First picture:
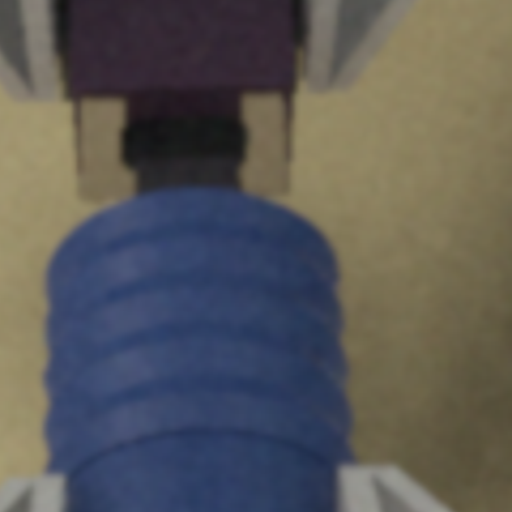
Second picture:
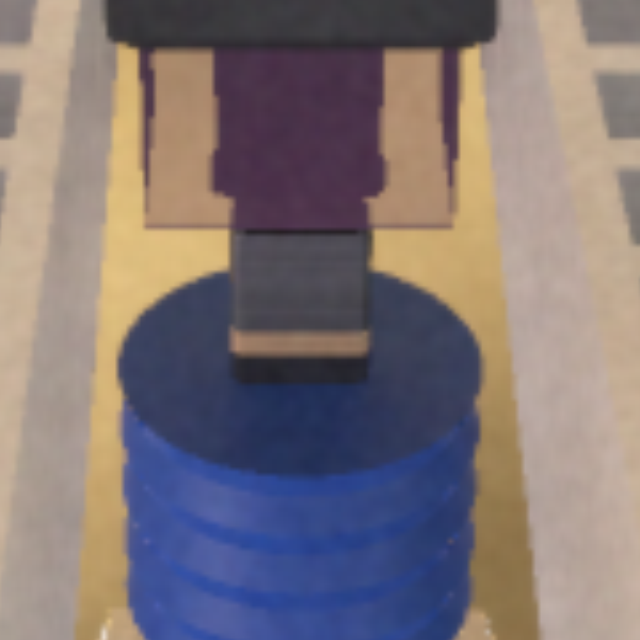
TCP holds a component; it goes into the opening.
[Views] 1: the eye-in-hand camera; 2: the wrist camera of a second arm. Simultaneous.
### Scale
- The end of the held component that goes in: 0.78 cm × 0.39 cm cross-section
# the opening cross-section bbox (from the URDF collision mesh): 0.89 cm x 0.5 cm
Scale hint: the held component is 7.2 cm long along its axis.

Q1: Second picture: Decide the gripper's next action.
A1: It's lined up and straight, so guide it straight in.
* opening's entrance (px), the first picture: [183, 145]
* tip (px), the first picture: [187, 176]
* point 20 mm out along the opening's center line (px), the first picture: [192, 361]
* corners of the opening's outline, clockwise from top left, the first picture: [122, 122], [244, 118], [243, 167], [125, 171]
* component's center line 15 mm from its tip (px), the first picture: [194, 339]
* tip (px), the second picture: [301, 213]
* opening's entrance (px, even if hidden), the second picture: [297, 169]
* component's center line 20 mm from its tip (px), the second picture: [299, 493]
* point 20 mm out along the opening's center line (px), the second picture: [295, 457]
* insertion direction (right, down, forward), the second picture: [0.00, -0.88, -0.48]
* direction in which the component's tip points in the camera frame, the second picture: [0.00, -0.87, -0.49]
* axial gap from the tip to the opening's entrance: 3.0 mm
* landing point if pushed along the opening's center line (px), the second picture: [301, 168]
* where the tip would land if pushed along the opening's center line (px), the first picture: [186, 146]
